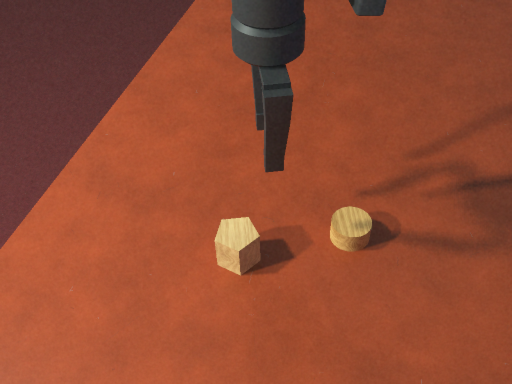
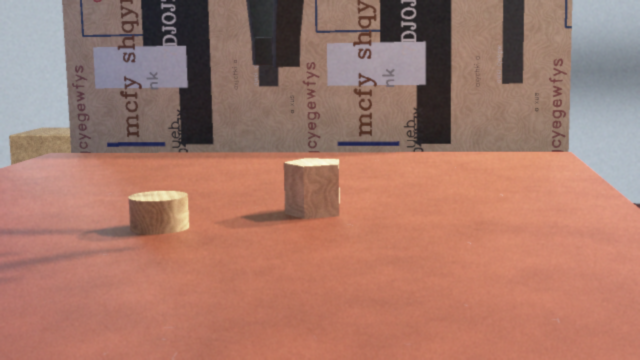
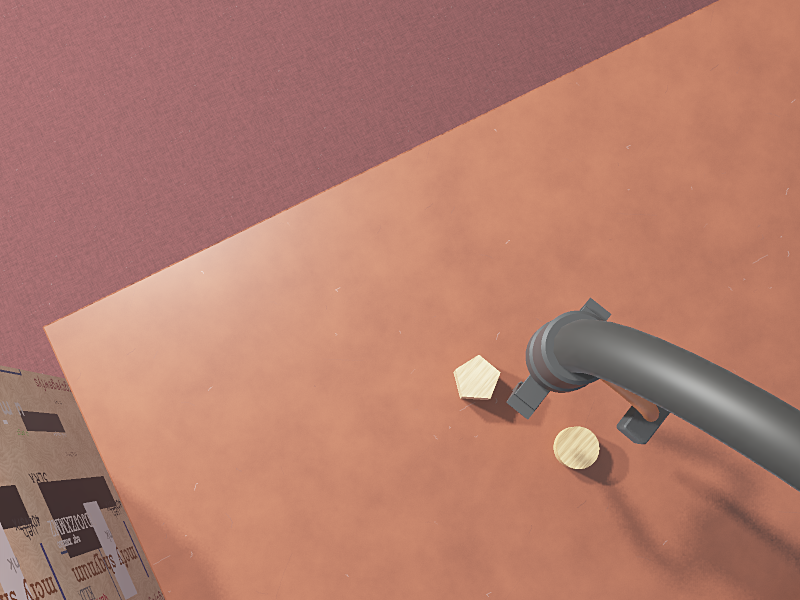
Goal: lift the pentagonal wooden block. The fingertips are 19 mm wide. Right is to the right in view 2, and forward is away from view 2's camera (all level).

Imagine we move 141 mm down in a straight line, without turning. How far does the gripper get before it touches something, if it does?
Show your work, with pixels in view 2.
Path of the gripper's tip: (275, 65) to (279, 243)
Height above the table: 127 mm to -14 mm
After 127 mm, a finger hits the table at (260, 221).
Answer: About 127 mm
